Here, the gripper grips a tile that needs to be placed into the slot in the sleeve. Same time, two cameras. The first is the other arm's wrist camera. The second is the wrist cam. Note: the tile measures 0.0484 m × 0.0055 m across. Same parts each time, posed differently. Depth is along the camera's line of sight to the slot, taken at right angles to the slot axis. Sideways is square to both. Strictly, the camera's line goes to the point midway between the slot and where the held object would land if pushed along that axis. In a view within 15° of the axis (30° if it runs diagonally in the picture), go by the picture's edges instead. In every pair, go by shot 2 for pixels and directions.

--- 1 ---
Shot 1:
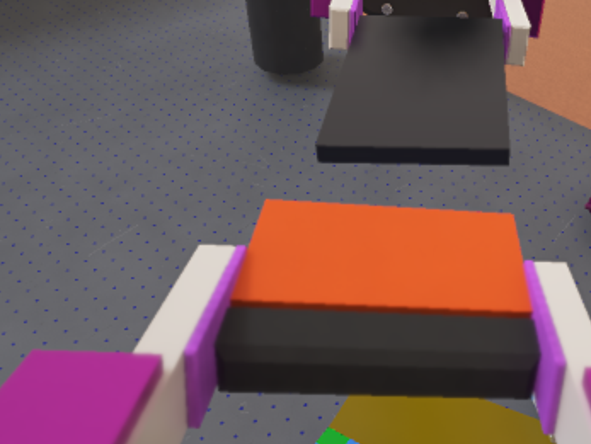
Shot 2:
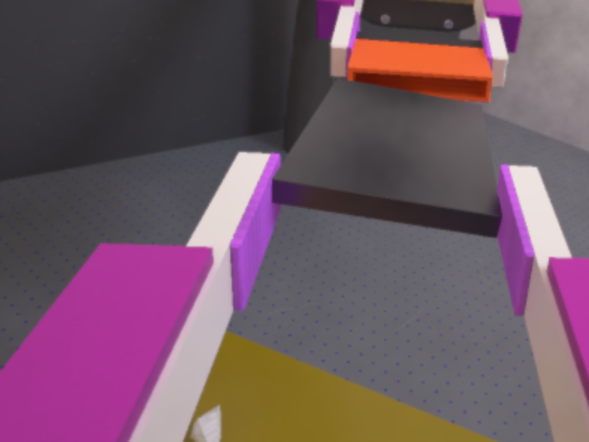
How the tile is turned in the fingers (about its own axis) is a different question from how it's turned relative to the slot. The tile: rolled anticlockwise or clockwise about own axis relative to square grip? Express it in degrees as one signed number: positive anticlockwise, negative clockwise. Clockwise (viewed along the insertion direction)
-6

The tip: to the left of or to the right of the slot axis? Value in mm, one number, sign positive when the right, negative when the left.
-4.0

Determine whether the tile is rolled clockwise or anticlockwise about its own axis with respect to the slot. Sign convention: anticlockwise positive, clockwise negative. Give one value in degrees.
-6
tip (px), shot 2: [409, 99]
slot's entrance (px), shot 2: [420, 85]
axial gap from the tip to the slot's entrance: 24.8 mm

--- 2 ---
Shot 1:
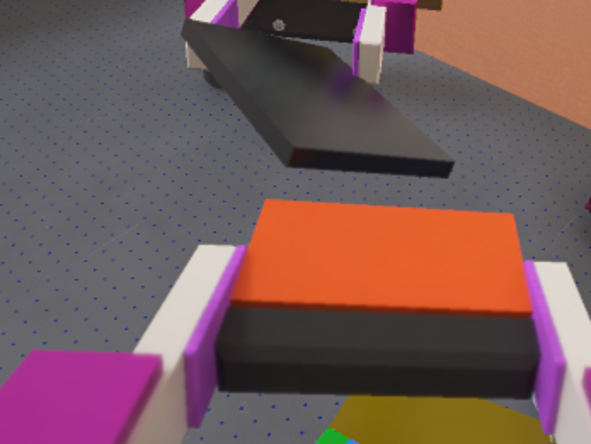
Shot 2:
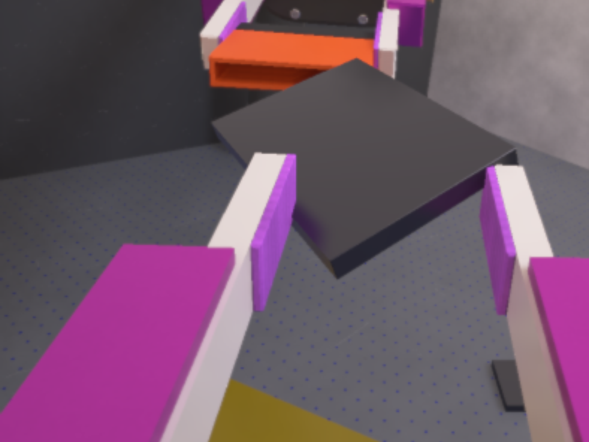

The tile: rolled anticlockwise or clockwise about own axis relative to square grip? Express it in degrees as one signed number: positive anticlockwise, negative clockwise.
19

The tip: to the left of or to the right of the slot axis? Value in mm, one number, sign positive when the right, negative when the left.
2.6

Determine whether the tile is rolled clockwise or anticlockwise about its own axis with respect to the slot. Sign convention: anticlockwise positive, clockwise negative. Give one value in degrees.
18
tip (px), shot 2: [290, 95]
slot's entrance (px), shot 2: [290, 76]
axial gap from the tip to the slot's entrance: 23.0 mm

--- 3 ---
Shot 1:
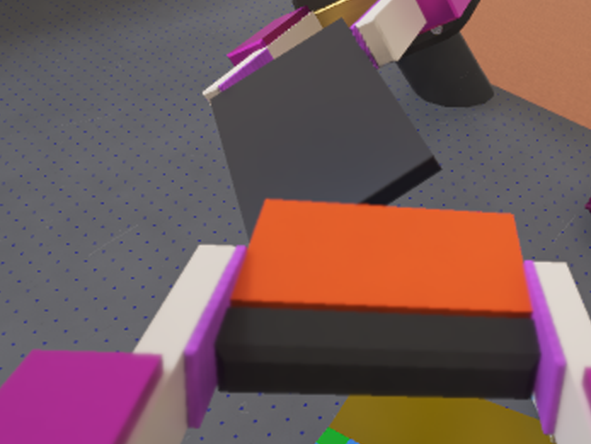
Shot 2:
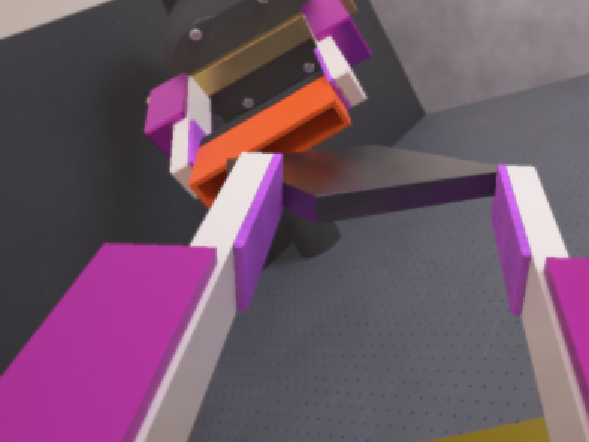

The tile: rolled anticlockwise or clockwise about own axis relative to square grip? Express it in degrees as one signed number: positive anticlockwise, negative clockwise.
6

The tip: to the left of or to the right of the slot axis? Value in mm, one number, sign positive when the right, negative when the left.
10.3

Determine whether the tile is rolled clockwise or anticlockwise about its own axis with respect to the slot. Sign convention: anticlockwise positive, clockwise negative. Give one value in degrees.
-32
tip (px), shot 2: [306, 159]
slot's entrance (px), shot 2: [272, 154]
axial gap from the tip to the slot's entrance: 8.9 mm

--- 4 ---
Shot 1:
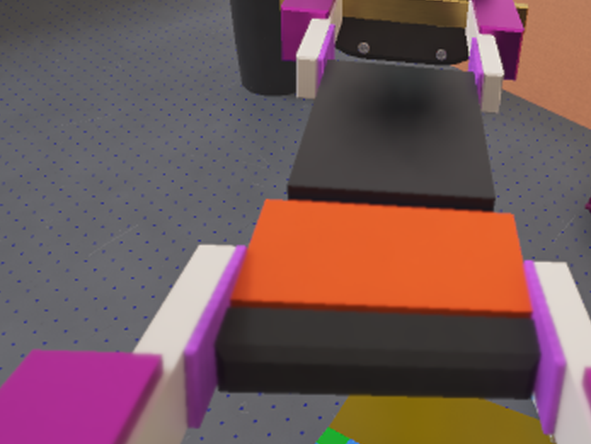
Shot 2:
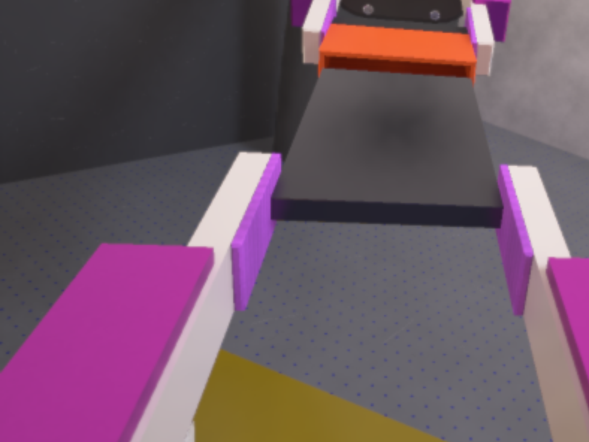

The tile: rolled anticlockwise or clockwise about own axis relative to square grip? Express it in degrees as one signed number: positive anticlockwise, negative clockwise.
0

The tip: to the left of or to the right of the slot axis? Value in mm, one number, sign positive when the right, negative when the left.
0.0

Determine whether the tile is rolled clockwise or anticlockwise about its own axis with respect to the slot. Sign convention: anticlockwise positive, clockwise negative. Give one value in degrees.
0
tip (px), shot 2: [397, 81]
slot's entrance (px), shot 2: [398, 70]
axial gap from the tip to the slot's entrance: 10.3 mm

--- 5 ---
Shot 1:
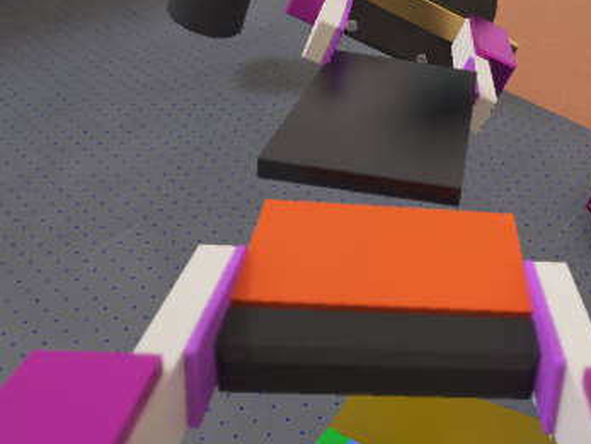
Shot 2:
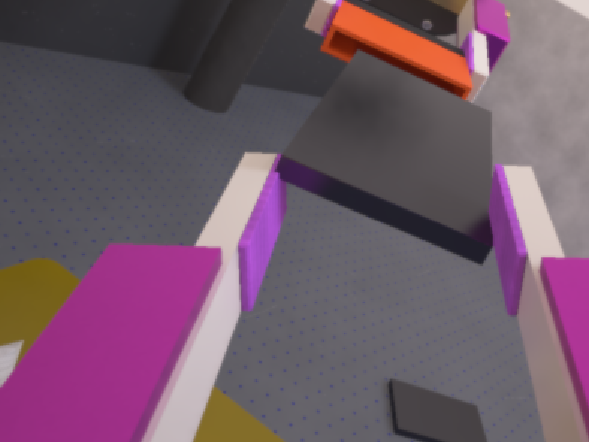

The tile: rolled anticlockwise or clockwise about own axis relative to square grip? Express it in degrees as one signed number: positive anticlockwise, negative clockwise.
-20

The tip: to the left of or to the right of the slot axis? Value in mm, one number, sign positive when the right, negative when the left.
8.3

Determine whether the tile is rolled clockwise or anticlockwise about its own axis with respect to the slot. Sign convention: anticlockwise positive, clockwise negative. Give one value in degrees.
1
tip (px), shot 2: [422, 88]
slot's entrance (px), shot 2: [398, 69]
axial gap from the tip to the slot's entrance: 14.2 mm
